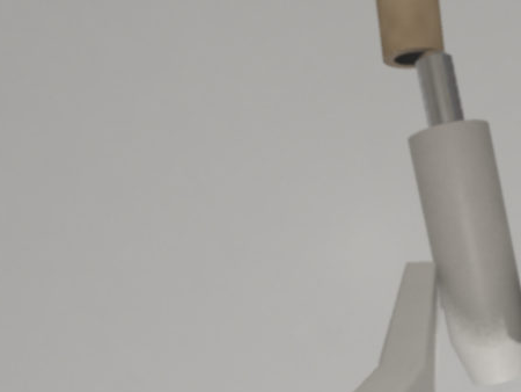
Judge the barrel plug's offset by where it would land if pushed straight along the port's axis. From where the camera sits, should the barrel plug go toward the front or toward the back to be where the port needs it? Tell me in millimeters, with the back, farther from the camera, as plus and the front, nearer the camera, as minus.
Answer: +3.1 mm

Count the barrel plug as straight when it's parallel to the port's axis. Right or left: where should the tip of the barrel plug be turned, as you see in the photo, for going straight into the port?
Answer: right

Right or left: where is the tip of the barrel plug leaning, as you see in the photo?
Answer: left

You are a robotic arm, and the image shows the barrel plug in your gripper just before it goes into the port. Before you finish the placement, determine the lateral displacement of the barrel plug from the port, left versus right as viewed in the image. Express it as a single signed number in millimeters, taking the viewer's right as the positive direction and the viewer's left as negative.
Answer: +2.7 mm
